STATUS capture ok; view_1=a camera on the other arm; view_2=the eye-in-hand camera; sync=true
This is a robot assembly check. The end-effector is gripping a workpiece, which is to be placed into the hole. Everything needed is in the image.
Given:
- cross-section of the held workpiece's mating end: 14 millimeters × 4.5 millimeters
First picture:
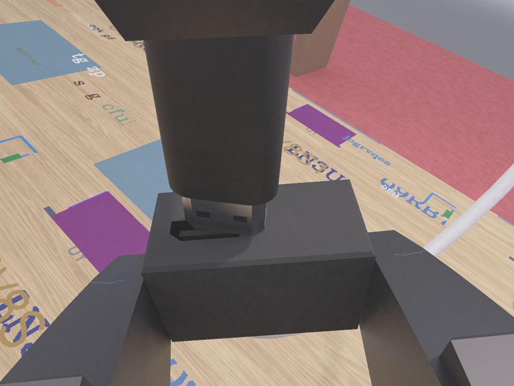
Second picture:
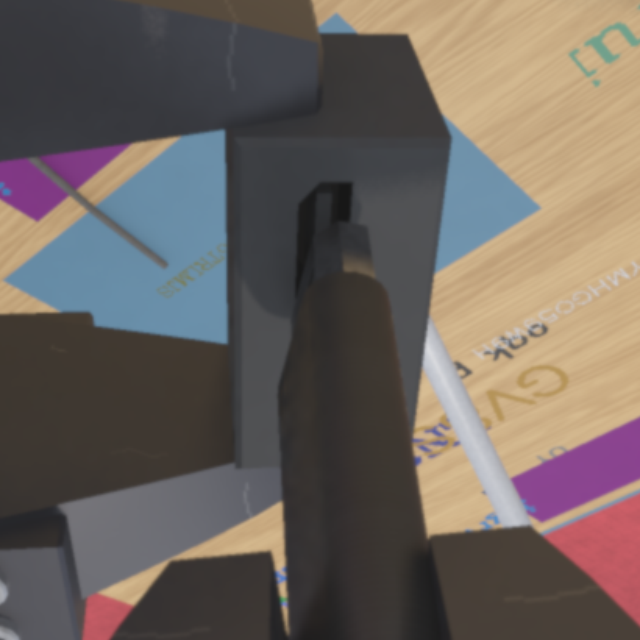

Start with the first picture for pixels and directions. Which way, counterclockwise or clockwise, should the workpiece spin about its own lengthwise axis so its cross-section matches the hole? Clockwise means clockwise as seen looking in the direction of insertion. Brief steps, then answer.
Across its tip, its midline runs from (185, 218) to (264, 228)
Matched to the hole, that would run from (184, 223) to (264, 222)
So it's rolled about 10° clockwise
Final answer: counterclockwise
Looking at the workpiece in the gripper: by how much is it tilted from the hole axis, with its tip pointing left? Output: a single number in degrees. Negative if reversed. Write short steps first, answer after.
Tip at (225, 223)
30 mm back along its center line: (218, 60)
If it were straight, that would be at (196, 56)
The difference has a component of 20.7 px right
At about 8.29 px/mm, that's 20.7 / 8.29 = 2.5 mm
Its rear end leans asin(2.5 / 30) = 5° that way, so its tip points left
Final answer: 5
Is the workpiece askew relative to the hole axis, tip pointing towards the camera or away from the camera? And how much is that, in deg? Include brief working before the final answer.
Tip at (225, 223)
30 mm back along its center line: (218, 60)
If it were straight, that would be at (196, 56)
The difference has a component of 5.6 px towards the camera
At about 3.5 px/mm, that's 5.6 / 3.5 = 1.6 mm
Its rear end leans asin(1.6 / 30) = 3° that way, so its tip points away from the camera
Final answer: 3 degrees away
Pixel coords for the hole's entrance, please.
(210, 228)
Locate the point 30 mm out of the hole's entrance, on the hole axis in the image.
(175, 65)
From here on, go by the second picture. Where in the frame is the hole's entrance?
(322, 252)
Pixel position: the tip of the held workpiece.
(324, 281)
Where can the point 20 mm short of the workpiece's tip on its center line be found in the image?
(340, 436)
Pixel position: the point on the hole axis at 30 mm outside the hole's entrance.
(365, 472)
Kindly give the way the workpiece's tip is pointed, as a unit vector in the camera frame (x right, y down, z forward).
[-0.07, -0.71, 0.70]
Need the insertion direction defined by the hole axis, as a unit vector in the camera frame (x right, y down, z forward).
[-0.12, -0.64, 0.76]
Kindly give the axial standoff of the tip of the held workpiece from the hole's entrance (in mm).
0.8
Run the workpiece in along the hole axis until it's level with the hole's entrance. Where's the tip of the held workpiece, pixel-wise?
(324, 277)
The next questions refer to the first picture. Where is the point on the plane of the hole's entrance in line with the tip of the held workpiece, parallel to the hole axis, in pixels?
(225, 226)
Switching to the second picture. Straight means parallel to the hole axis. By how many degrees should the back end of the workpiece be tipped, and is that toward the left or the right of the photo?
3°, toward the right.
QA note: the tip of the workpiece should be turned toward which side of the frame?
Left
